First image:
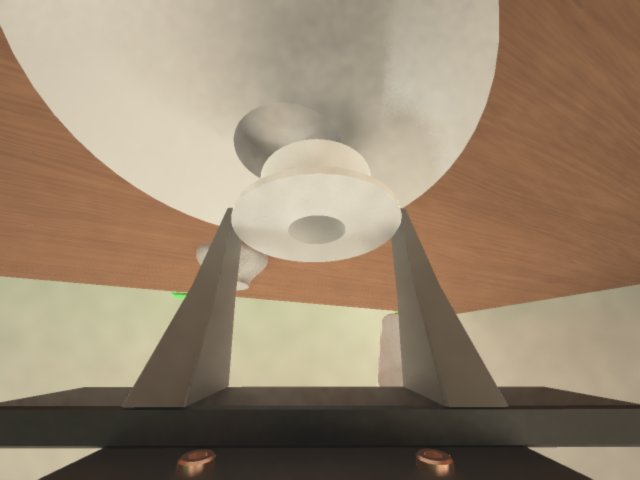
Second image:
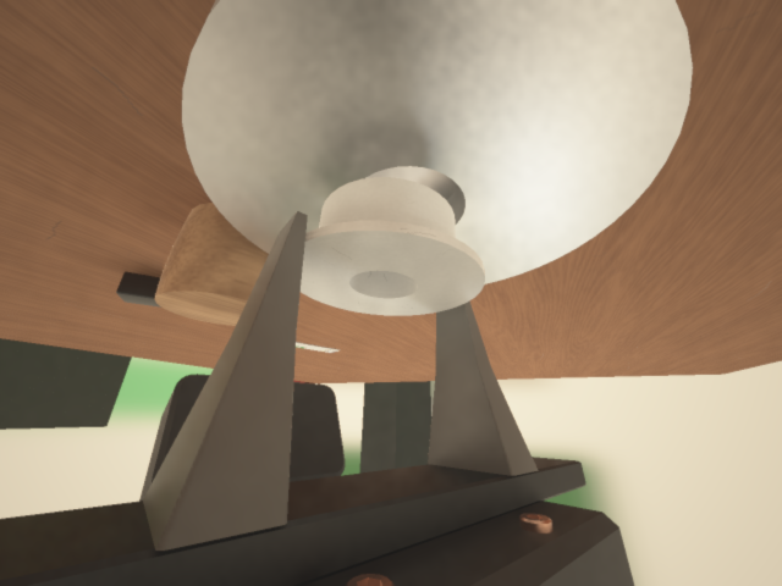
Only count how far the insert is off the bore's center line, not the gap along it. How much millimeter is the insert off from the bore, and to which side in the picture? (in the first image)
9.1 mm to the right
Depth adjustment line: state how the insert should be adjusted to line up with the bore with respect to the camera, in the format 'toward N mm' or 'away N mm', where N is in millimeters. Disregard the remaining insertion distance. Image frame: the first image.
toward 1.9 mm
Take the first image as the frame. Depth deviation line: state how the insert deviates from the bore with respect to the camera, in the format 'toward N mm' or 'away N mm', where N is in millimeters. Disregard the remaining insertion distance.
away 1.9 mm
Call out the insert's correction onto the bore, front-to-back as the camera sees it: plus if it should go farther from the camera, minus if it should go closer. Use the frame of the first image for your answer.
-1.9 mm
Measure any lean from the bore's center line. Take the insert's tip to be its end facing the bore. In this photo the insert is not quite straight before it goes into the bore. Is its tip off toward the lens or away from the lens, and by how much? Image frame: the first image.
Away from the lens, 2°
